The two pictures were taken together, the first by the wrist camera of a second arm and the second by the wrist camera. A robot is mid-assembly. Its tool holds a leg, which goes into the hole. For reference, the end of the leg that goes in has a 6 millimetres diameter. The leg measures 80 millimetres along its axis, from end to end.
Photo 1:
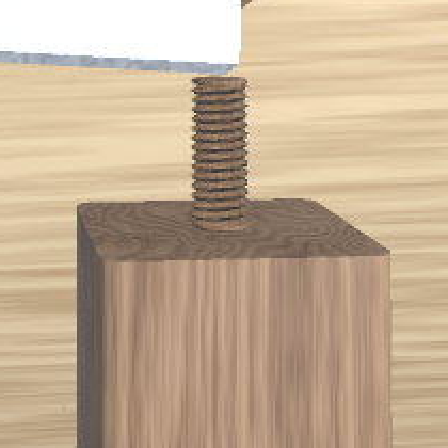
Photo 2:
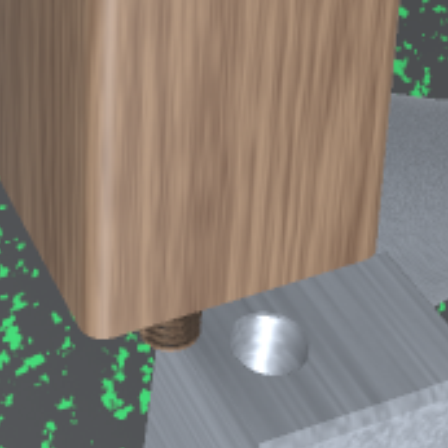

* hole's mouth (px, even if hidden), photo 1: (140, 66)
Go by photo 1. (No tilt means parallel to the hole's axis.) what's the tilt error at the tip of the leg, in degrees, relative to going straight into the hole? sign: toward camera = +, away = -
+3°
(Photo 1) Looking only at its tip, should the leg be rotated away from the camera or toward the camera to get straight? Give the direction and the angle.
Away from the camera, 3°
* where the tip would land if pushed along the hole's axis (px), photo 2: (168, 337)
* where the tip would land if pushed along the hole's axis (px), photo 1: (219, 69)
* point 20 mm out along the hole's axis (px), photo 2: (298, 168)
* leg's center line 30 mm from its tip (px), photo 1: (220, 380)
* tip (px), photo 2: (169, 330)
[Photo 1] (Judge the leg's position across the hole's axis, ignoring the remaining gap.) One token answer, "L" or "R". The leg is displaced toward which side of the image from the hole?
R
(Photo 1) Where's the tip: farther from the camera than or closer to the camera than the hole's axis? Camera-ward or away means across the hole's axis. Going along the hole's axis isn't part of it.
farther
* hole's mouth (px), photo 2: (269, 342)
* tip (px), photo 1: (219, 78)
